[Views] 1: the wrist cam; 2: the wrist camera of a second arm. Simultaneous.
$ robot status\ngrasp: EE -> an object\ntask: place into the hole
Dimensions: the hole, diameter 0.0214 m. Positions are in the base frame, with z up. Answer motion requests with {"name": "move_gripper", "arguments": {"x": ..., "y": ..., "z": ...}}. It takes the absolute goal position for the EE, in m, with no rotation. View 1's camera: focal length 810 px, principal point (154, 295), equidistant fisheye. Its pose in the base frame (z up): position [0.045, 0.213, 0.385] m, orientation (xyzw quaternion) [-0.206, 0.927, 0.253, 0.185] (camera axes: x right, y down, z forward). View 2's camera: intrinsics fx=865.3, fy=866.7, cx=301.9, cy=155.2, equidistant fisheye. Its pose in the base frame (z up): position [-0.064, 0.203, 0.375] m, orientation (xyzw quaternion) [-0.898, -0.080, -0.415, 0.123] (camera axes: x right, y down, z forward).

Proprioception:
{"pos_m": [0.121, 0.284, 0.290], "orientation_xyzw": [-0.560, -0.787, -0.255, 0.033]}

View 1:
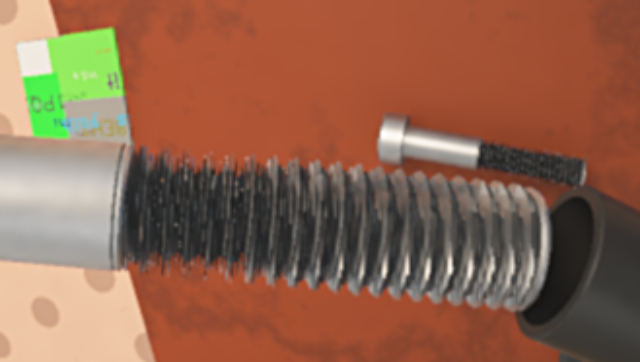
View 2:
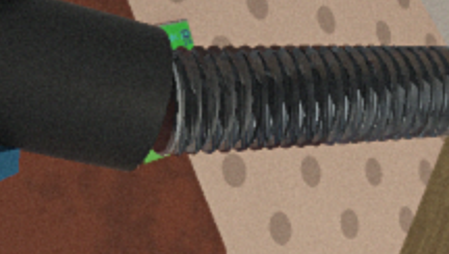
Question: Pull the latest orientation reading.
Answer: [-0.560, -0.787, -0.255, 0.033]

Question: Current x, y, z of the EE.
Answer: [0.121, 0.284, 0.290]
